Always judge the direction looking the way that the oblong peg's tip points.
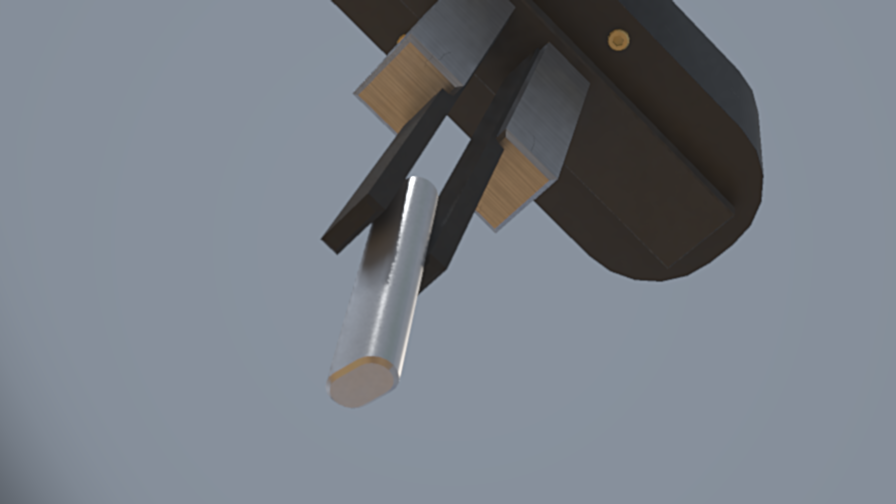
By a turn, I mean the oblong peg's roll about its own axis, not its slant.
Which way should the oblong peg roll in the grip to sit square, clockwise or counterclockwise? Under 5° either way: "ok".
Clockwise

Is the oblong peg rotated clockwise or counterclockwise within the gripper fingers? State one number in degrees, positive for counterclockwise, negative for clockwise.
10
